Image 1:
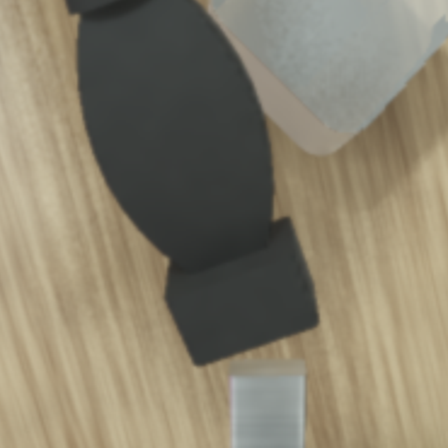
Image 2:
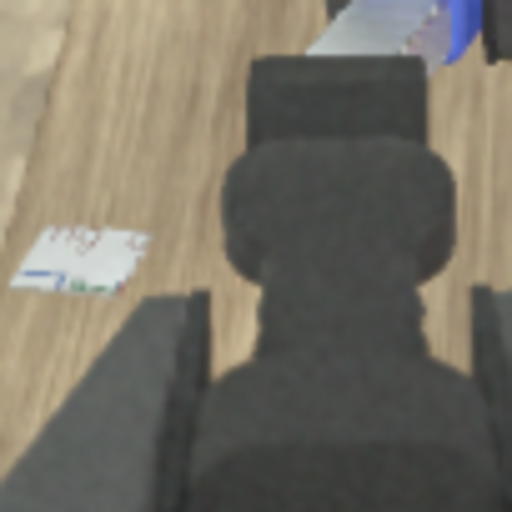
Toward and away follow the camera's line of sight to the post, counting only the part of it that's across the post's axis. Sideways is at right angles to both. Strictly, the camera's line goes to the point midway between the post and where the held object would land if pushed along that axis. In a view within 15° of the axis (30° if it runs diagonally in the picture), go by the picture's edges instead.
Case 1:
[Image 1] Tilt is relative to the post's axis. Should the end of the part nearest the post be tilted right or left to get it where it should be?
left

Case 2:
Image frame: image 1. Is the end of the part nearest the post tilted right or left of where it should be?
right

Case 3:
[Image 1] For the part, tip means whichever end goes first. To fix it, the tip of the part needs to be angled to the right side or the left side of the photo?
It needs to be angled to the left side.

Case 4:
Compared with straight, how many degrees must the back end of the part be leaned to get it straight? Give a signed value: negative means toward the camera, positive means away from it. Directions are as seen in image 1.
+9°

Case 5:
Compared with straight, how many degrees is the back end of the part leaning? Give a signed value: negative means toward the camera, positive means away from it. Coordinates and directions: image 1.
-9°

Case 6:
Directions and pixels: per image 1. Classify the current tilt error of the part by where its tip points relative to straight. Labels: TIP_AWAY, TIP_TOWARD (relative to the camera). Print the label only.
TIP_AWAY

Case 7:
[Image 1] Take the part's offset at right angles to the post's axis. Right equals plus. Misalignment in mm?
-1 mm

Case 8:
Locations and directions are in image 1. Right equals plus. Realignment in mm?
1 mm

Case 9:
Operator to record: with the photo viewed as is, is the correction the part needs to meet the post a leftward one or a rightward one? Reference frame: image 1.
Rightward
